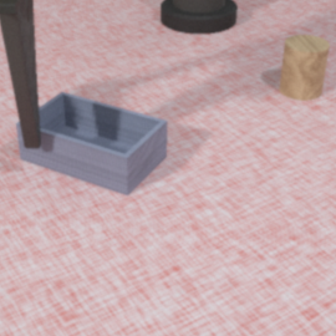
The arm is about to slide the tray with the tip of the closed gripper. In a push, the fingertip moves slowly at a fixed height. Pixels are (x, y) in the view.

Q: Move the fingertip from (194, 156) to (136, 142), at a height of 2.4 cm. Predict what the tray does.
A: It slides along with almost no turn.
